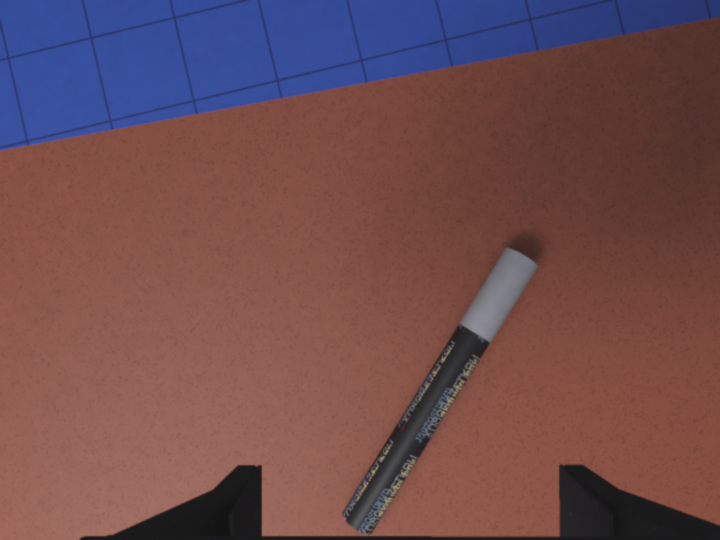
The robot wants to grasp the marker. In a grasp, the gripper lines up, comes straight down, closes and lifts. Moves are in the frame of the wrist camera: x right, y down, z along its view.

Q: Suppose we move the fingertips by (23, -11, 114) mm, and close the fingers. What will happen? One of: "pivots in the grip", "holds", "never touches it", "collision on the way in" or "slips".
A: holds

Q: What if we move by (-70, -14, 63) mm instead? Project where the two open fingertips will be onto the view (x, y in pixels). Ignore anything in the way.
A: (98, 394) and (302, 393)

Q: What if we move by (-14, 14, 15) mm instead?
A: (220, 531) and (489, 531)

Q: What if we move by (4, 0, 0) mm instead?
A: (277, 504) and (574, 504)

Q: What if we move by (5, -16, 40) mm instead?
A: (298, 403) and (529, 402)
